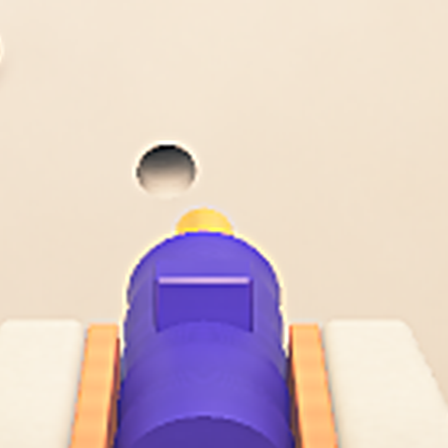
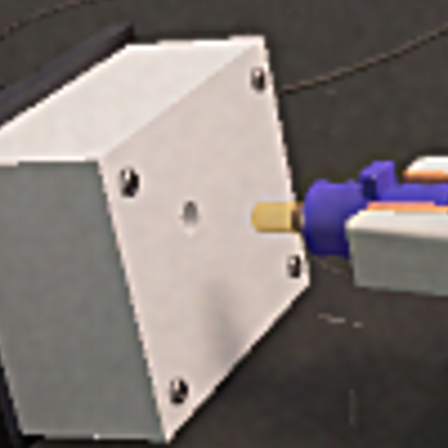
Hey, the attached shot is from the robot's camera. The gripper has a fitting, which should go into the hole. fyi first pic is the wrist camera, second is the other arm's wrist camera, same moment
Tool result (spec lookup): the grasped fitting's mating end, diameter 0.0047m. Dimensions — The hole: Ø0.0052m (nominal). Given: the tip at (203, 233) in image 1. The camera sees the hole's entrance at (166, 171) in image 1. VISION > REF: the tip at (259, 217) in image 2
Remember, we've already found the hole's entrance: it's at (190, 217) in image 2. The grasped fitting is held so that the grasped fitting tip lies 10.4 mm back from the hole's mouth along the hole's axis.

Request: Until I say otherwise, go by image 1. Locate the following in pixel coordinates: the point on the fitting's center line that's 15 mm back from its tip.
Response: (203, 328)

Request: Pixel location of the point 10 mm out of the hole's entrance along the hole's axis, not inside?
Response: (174, 220)

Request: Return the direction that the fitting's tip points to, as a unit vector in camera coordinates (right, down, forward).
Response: [0.00, -0.43, 0.90]

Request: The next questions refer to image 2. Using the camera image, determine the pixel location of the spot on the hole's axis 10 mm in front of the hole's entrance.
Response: (249, 217)

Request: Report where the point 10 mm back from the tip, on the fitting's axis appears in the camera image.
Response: (316, 219)

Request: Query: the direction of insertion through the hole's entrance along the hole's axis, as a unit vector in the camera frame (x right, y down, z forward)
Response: [-0.92, -0.03, 0.38]

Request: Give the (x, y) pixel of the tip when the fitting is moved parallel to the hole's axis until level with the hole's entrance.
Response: (198, 218)

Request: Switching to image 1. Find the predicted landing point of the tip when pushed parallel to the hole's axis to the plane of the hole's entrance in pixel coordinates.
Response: (193, 180)

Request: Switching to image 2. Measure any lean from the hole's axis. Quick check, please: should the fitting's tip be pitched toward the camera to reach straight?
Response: Yes

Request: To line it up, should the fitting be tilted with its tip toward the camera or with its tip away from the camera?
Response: Tilt it 4.6° with its tip toward the camera.

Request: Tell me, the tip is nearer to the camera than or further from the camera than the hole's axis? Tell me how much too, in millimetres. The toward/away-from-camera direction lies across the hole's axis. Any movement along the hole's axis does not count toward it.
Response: 2.6 mm further

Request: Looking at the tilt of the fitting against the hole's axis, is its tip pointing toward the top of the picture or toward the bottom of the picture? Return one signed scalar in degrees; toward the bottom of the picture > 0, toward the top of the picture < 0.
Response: -2.5

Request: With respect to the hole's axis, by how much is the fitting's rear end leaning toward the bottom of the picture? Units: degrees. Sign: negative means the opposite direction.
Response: +2.5
